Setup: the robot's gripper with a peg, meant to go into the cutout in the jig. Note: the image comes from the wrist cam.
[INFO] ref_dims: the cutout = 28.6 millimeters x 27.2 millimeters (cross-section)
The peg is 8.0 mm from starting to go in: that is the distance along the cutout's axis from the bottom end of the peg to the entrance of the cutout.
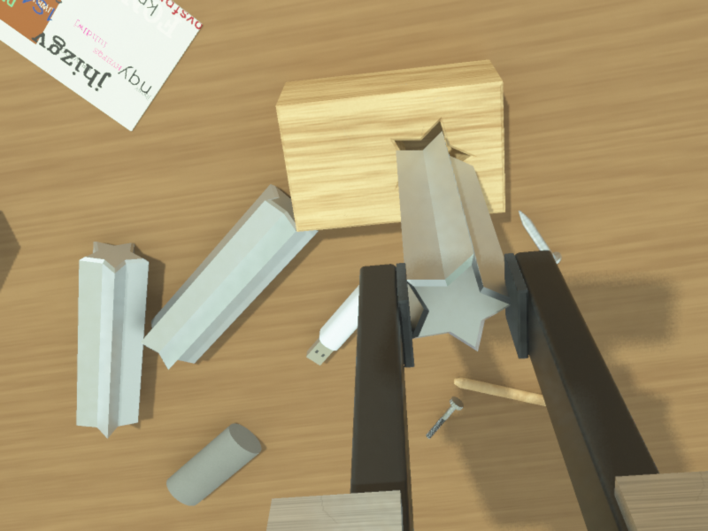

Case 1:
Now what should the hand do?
It's lined up and straight, so slide it straight in.
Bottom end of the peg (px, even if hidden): (431, 168)
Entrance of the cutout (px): (429, 161)
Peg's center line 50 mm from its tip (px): (442, 230)
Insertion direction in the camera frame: [0.03, -0.47, 0.88]
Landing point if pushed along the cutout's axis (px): (429, 161)
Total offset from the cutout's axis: 0 mm
